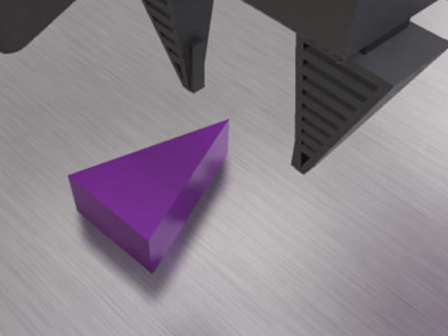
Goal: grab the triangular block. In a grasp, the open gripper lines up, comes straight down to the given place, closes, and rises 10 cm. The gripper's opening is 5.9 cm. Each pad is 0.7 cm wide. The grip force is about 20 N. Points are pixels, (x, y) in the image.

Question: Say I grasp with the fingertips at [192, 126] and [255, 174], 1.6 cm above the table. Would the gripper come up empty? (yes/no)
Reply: no
